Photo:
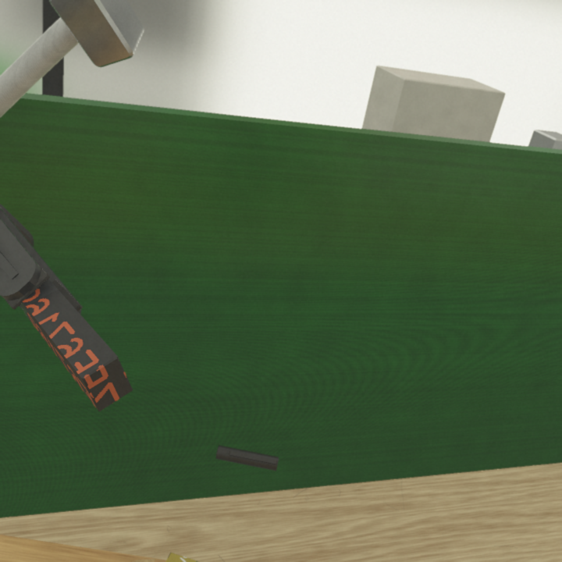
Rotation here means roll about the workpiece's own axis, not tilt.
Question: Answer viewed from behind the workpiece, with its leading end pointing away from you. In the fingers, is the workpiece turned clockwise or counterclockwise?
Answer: Counterclockwise
